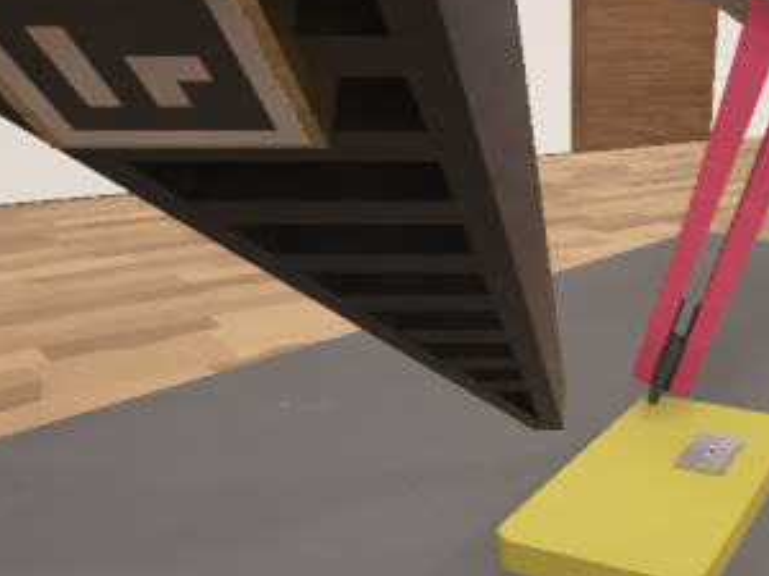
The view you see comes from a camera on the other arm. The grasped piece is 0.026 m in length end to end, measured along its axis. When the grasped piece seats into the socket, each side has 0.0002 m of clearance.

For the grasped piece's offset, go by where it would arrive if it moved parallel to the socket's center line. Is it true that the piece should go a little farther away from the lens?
No

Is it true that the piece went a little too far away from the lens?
Yes

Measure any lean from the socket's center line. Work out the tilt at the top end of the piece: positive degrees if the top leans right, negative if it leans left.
+19°

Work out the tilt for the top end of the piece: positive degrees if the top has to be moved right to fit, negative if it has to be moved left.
-19°

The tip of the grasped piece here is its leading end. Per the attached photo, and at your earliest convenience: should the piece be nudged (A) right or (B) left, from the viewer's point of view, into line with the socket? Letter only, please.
A

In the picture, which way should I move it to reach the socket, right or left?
right
